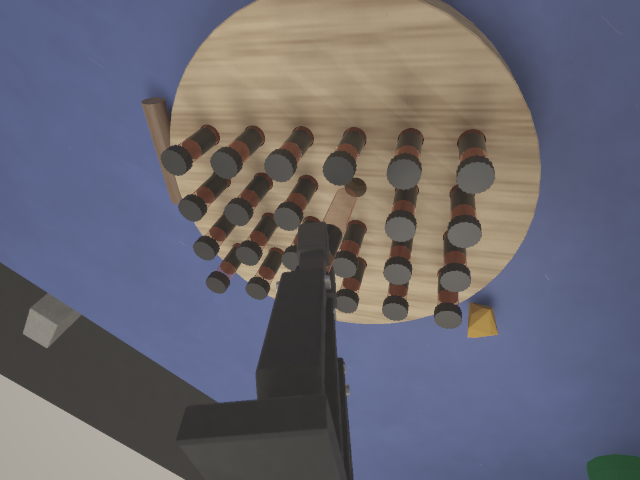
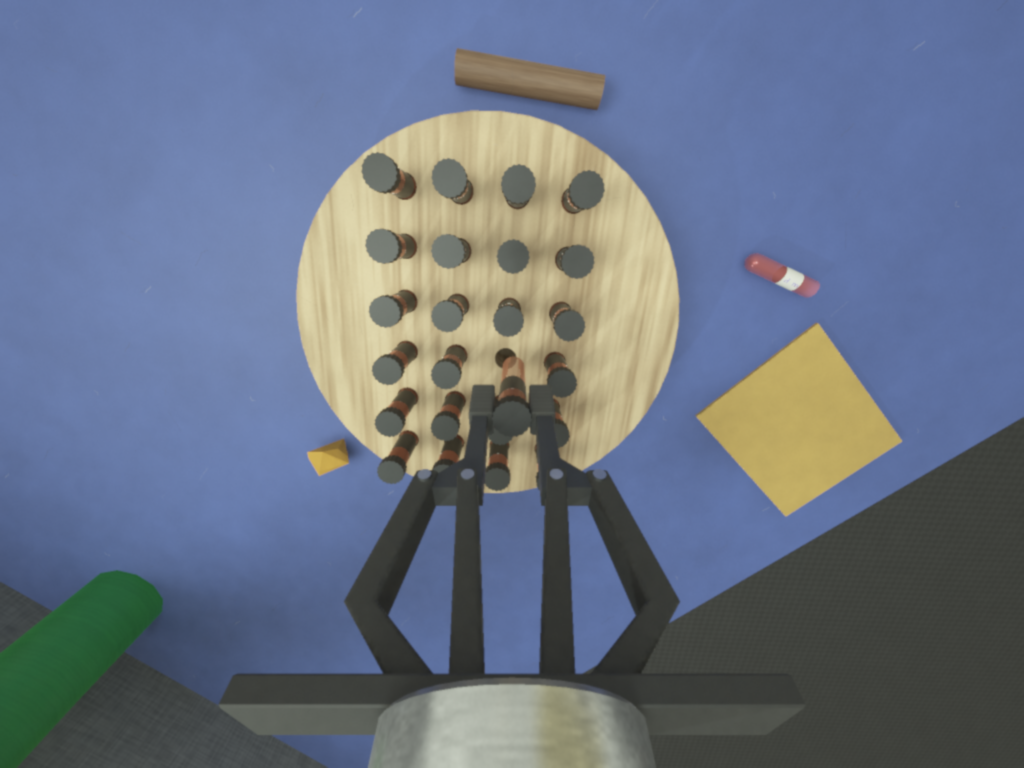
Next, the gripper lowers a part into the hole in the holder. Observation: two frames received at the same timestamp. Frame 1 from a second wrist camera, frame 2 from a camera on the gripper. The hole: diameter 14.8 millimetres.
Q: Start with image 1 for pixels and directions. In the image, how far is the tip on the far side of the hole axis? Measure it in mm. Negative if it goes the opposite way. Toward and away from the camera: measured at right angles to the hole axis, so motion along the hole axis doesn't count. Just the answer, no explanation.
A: -4.4

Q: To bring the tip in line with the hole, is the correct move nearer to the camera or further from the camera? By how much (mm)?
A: further, 4.4 mm

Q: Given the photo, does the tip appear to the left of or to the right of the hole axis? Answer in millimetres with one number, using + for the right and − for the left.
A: -3.2

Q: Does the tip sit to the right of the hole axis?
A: no
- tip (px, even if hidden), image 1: (346, 196)
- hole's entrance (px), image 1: (355, 187)
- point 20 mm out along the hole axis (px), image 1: (349, 203)
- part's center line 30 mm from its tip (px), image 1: (334, 225)
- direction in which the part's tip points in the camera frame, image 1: [0.28, -0.61, 0.75]
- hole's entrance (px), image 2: (505, 358)
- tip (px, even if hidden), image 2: (513, 366)
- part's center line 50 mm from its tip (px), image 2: (512, 395)
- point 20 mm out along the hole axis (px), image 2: (505, 367)
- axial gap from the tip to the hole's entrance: 21.7 mm
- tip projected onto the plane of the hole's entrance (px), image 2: (513, 357)
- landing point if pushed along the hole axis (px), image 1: (353, 180)
